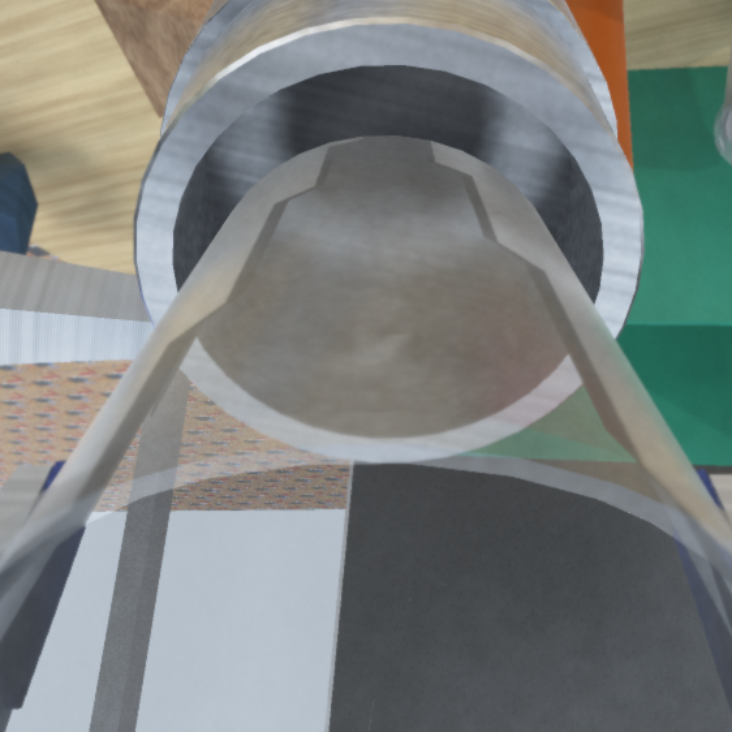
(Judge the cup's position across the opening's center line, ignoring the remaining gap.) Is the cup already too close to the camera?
No
